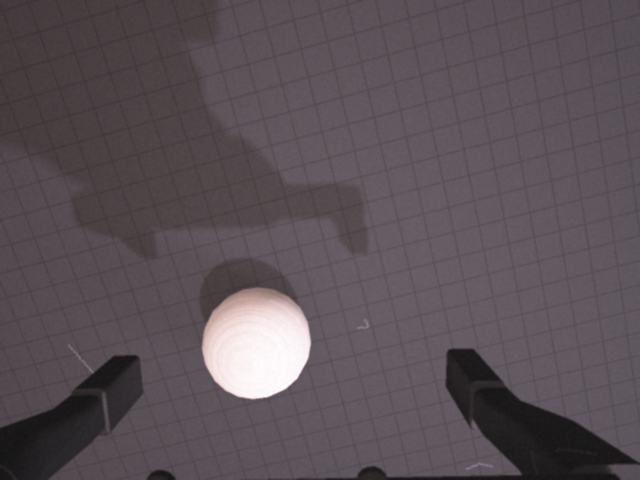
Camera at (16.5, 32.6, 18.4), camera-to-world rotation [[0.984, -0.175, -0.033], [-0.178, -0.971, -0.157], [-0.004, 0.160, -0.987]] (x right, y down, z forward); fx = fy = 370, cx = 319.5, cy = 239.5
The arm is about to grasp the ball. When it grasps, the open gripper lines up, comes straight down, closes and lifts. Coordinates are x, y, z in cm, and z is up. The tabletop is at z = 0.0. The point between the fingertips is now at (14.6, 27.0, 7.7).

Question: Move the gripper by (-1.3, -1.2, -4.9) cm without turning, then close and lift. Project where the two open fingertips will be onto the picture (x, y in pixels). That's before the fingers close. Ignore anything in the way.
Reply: (173, 346) and (384, 342)

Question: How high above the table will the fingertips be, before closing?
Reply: 2.9 cm

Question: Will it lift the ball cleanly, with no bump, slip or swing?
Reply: Yes

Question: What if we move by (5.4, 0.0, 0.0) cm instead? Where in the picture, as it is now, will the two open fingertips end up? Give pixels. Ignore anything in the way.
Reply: (314, 345) and (623, 339)

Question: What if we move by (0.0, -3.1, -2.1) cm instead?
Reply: (189, 419) and (437, 414)

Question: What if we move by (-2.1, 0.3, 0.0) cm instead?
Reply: (74, 376) and (376, 370)

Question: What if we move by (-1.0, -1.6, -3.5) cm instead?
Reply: (170, 369) and (398, 364)

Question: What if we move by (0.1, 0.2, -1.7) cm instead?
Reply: (167, 344) and (433, 339)
